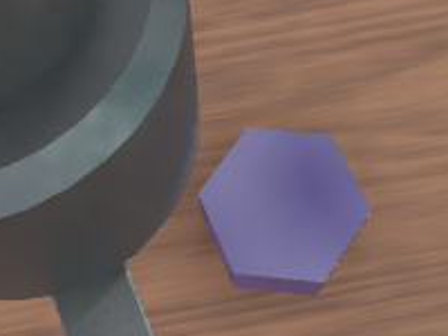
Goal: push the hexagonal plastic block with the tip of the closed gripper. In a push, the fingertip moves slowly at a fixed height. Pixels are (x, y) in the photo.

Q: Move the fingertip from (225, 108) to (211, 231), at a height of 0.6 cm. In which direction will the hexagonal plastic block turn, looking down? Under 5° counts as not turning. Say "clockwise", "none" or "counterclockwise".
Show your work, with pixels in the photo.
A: In the photo, it goes mostly down.
The center of mass is at (282, 211).
The push's line passes left of the center of mass.
Pushing down, left of the center of mass, turns it counterclockwise.
Answer: counterclockwise
